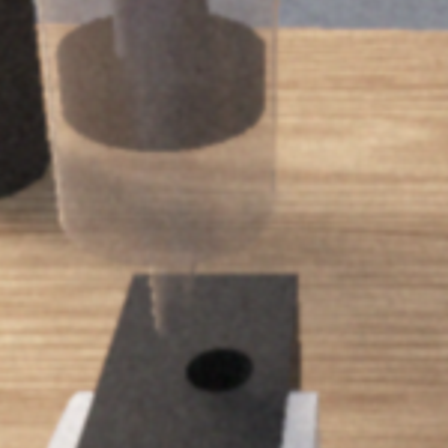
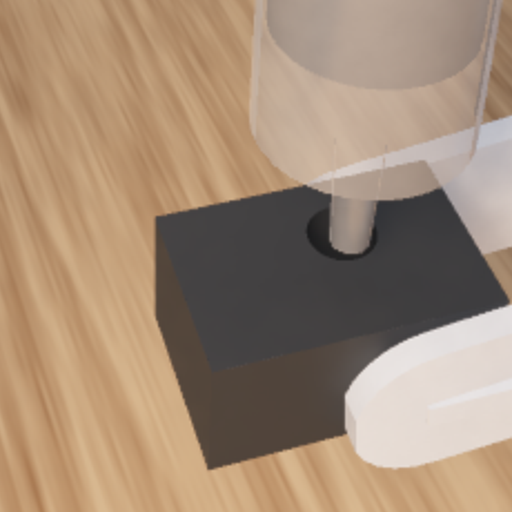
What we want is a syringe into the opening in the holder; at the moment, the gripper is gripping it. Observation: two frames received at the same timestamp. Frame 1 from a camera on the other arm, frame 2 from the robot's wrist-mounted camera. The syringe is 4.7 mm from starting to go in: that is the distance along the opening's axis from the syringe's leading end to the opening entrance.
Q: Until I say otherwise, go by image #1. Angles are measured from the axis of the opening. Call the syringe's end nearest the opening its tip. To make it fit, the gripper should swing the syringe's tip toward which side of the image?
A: Right

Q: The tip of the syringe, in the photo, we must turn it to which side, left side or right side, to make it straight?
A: right

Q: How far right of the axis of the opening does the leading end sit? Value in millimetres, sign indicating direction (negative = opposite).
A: -4.4

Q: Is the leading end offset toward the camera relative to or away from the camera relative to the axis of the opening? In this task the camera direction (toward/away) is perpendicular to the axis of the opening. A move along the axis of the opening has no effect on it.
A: away

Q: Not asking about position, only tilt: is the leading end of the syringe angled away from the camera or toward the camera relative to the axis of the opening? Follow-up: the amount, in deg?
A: away, 1°
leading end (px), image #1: (175, 328)
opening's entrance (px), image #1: (219, 369)
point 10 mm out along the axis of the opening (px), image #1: (213, 296)
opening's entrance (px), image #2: (341, 233)
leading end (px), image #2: (349, 239)
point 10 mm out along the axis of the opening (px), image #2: (349, 167)
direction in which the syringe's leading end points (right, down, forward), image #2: [-0.02, 0.83, 0.56]
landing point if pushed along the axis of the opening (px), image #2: (345, 269)
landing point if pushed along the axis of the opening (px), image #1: (178, 361)
